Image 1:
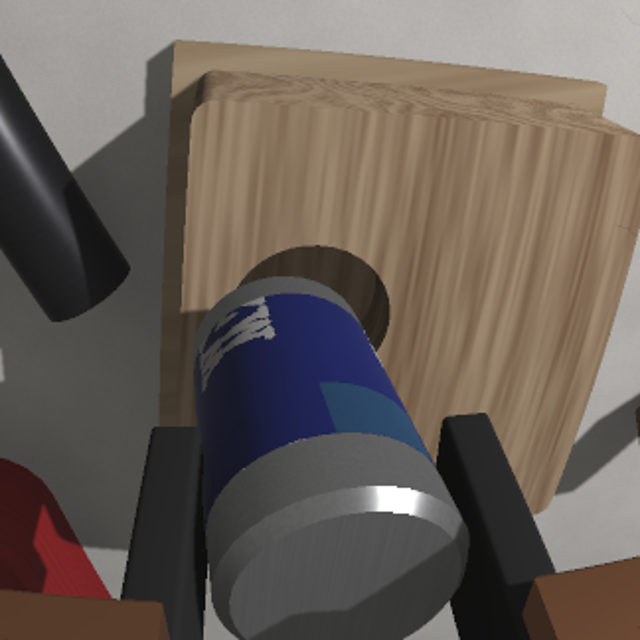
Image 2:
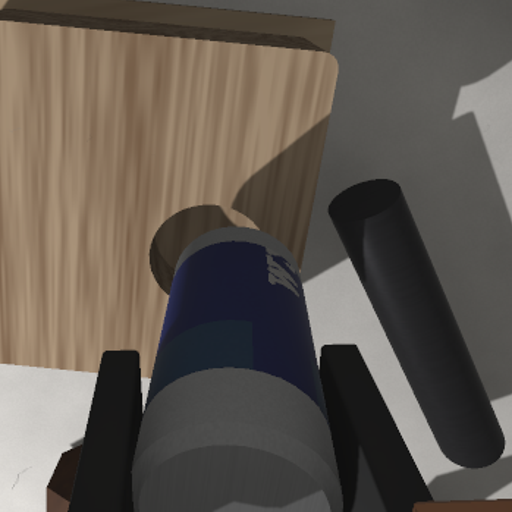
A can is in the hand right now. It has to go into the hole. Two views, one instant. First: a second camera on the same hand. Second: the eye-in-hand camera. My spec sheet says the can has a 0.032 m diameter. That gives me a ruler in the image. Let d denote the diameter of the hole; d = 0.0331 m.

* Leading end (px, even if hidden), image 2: [236, 277]
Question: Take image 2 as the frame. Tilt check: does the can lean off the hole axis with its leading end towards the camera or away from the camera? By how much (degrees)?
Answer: Towards, 1°
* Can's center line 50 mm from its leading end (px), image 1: [331, 535]
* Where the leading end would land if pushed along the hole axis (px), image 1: [273, 324]
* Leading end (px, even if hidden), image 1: [277, 349]
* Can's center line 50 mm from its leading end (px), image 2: [234, 450]
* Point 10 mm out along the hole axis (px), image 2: [208, 279]
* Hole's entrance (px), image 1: [309, 320]
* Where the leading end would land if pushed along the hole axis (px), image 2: [235, 258]
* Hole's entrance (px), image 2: [208, 259]
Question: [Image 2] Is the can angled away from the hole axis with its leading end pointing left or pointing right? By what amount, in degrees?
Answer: Right, 3°
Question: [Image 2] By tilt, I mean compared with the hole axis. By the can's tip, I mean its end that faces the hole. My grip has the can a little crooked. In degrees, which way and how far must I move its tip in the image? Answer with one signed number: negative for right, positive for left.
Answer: 3°
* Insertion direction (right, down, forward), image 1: [-0.07, -0.29, 0.95]
